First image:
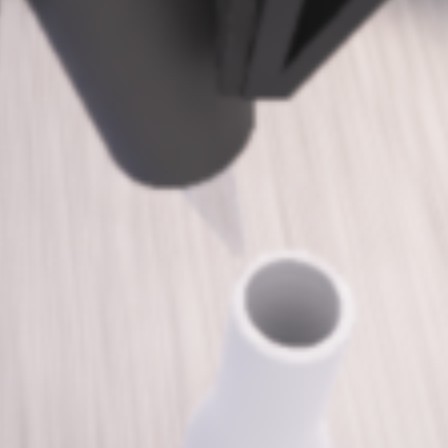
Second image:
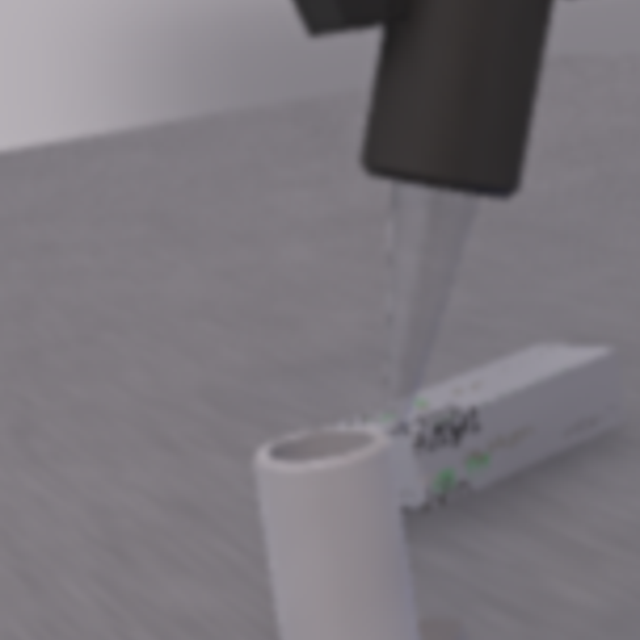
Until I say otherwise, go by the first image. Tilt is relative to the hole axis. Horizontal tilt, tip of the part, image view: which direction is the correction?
Left
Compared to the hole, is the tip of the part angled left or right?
Right.
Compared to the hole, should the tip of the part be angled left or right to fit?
Left.
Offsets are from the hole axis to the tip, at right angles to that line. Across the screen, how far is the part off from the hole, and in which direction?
6 mm to the left
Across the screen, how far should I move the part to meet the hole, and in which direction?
6 mm to the right
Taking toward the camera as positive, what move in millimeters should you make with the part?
4 mm
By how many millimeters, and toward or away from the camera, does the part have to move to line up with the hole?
4 mm toward the camera.
